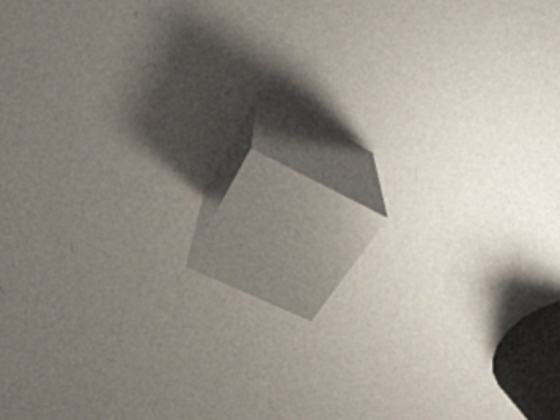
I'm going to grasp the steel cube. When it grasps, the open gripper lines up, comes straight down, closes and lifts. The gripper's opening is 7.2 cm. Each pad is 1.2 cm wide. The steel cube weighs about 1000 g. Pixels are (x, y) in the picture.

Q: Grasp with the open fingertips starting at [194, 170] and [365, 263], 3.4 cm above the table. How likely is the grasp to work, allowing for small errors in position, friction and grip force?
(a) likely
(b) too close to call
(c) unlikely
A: a
